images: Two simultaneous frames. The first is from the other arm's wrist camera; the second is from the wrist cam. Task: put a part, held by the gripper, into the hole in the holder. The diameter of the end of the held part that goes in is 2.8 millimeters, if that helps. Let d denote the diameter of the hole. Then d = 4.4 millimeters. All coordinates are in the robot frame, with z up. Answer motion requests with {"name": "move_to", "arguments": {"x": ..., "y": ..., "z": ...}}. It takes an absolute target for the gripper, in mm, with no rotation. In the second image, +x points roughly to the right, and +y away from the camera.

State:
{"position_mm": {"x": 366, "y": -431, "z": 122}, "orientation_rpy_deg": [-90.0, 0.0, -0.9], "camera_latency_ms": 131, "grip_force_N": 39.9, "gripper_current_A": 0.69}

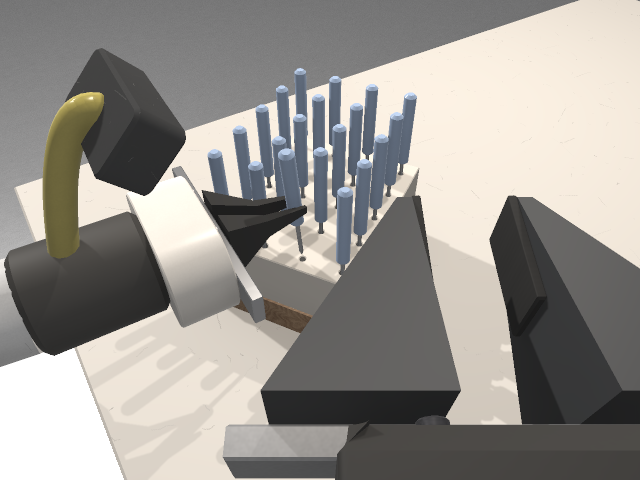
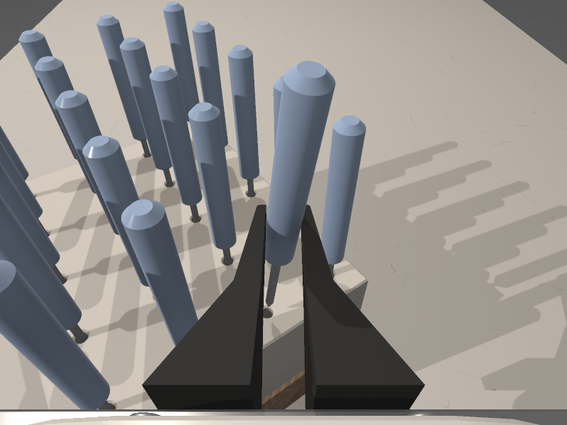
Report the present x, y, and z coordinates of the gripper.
{"x": 366, "y": -431, "z": 122}
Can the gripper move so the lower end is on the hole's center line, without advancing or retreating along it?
{"name": "move_to", "arguments": {"x": 365, "y": -430, "z": 122}}
